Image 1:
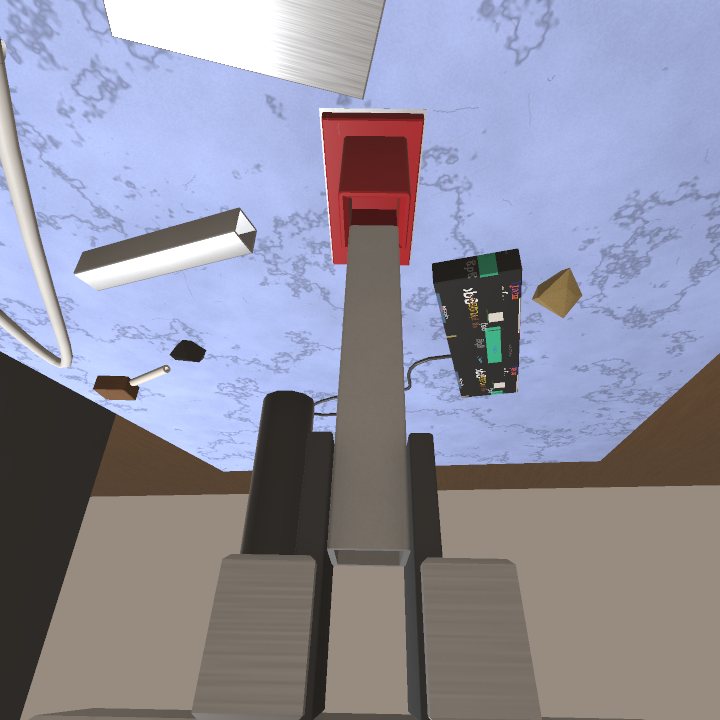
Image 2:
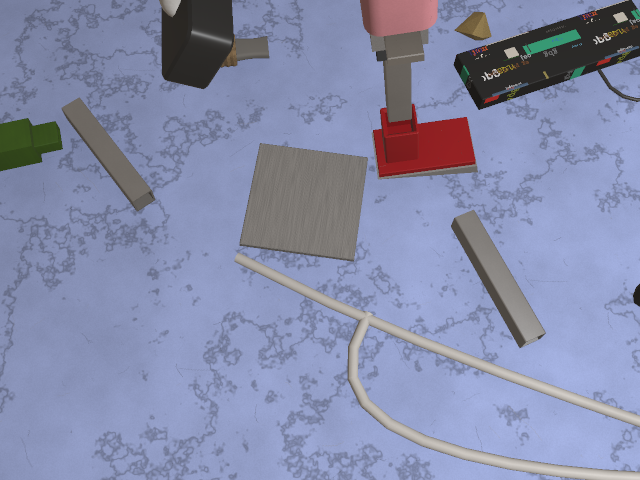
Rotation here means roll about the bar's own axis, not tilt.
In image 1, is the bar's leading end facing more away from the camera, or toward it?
Away
